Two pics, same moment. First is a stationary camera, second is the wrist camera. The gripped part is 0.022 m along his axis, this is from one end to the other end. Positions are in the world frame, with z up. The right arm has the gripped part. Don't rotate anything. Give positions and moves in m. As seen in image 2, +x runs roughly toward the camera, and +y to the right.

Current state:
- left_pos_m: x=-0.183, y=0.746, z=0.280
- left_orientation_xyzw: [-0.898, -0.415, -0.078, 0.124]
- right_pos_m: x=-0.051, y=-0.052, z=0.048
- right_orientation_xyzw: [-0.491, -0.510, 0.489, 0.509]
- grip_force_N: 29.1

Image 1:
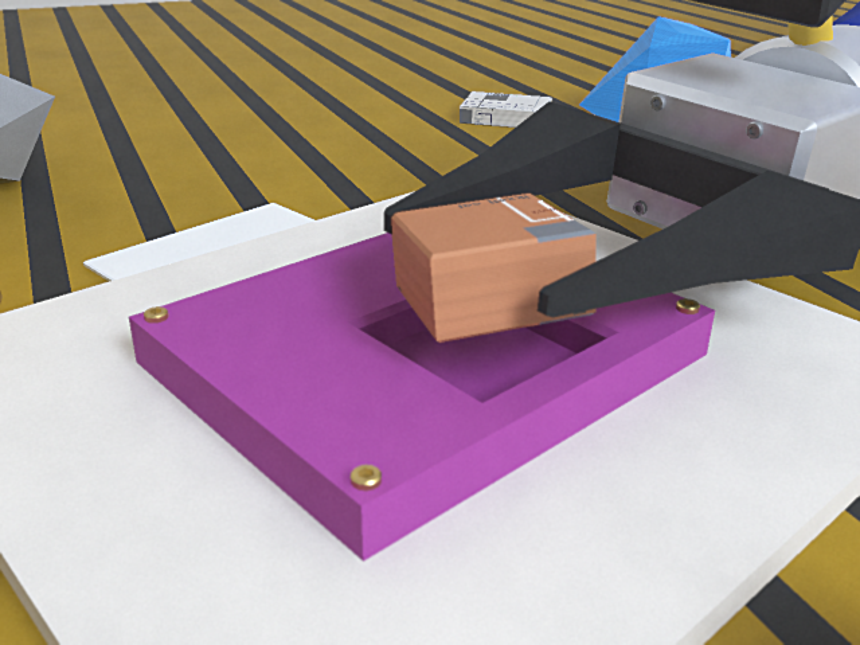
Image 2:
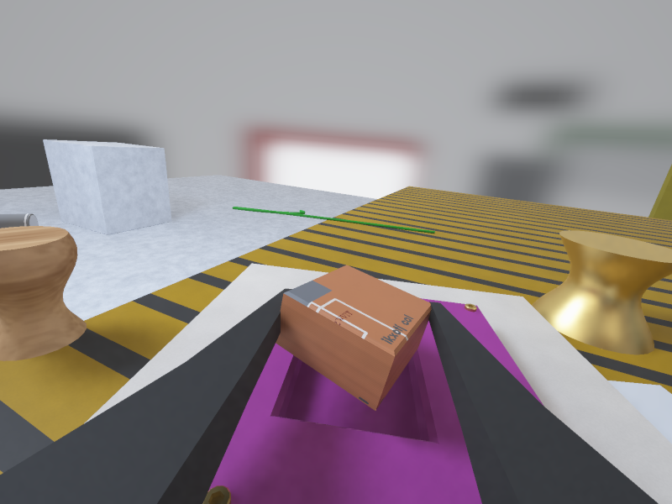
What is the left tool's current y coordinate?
0.746
